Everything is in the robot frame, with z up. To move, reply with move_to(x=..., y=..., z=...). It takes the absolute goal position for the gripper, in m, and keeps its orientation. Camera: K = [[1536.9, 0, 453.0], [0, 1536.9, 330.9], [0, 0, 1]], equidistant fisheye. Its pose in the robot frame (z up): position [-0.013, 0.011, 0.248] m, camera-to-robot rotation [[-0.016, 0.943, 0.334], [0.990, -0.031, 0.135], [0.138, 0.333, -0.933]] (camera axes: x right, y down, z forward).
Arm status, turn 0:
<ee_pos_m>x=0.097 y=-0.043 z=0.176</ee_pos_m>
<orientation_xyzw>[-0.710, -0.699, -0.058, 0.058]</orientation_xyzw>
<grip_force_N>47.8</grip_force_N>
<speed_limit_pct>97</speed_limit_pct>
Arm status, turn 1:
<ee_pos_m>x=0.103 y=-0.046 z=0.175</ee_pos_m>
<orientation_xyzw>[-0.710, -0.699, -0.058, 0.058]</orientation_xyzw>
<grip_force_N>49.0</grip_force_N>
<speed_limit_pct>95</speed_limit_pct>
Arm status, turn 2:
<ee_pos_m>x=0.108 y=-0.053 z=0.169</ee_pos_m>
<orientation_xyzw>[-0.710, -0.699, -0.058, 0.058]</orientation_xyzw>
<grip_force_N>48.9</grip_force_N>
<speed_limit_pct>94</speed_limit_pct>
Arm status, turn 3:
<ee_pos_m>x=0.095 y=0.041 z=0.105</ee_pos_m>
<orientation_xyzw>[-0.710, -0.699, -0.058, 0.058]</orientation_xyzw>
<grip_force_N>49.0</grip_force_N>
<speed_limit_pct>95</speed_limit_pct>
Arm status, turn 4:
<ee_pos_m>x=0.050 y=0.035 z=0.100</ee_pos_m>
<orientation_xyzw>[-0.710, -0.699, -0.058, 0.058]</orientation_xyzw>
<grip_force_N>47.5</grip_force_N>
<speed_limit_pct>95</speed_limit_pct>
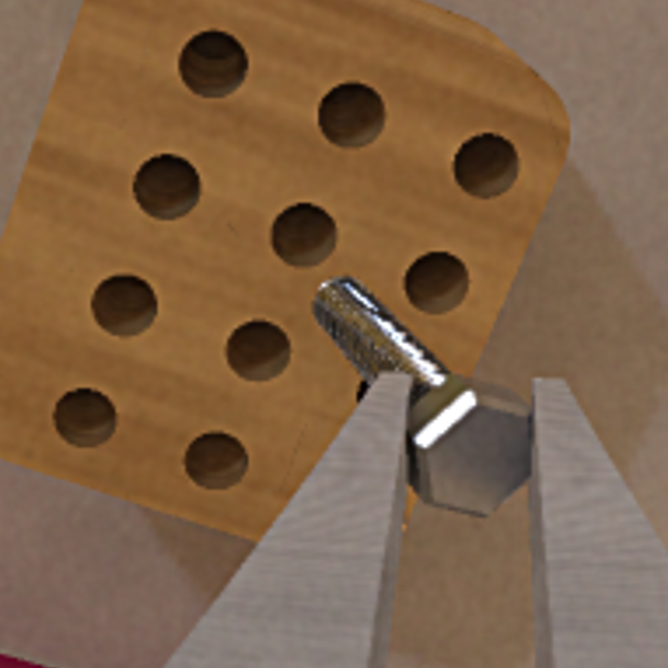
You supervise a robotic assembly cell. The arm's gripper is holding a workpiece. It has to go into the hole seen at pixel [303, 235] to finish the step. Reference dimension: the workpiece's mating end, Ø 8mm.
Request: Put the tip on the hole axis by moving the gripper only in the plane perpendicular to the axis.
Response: move_to(x=0.045, y=0.031, z=0.100)
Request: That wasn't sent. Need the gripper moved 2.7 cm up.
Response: move_to(x=0.050, y=0.035, z=0.127)
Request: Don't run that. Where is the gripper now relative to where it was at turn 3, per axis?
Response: x=-0.045 y=-0.006 z=-0.005
